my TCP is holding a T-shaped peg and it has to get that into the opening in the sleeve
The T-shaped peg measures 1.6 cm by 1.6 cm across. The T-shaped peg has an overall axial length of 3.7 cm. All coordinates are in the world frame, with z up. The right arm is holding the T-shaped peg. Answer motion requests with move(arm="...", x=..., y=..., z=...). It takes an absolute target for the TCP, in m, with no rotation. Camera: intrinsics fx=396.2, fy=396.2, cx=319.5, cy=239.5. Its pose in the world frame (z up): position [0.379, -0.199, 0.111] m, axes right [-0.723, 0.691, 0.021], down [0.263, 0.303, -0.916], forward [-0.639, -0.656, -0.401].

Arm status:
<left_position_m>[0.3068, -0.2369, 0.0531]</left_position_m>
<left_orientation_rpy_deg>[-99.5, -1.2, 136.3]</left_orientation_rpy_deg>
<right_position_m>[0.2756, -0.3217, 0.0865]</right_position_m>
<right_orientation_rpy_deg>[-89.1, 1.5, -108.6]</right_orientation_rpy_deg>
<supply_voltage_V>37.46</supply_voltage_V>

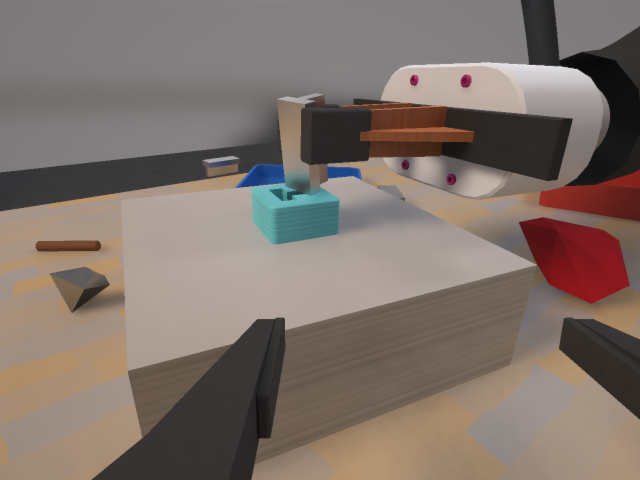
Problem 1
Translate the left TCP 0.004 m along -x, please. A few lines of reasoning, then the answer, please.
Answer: Now at [0.3068, -0.2369, 0.0531]
Move by [-0.0040, 0.0000, 0.0000]
x: 0.3068 - 0.0040 = 0.3028
y: -0.2369 + 0.0000 = -0.2369
z: 0.0531 + 0.0000 = 0.0531
Final answer: move(arm="left", x=0.3028, y=-0.2369, z=0.0531)

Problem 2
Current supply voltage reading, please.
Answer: 37.46 V
